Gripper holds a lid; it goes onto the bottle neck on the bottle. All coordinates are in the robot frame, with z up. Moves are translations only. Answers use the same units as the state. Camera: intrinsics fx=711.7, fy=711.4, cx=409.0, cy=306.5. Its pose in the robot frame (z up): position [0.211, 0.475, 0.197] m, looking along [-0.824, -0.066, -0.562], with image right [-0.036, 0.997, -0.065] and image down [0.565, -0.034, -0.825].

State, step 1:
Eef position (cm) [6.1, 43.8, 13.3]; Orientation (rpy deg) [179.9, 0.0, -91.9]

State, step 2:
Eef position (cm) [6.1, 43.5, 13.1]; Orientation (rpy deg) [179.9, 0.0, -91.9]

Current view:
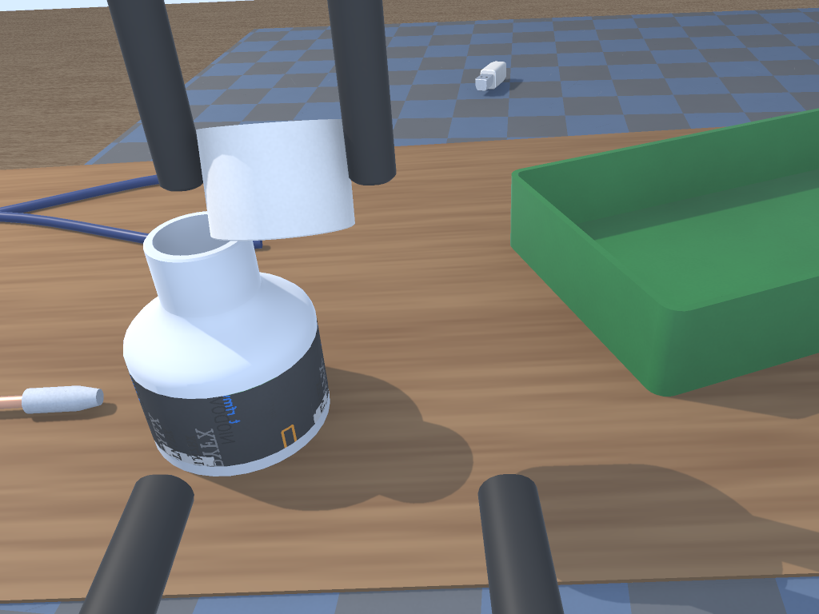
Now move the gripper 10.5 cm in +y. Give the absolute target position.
[6.1, 54.0, 13.1]
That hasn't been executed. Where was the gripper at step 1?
[6.1, 43.8, 13.3]
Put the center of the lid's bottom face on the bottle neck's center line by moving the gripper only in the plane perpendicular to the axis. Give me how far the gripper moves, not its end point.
[-1.7, -2.8, 0.0]
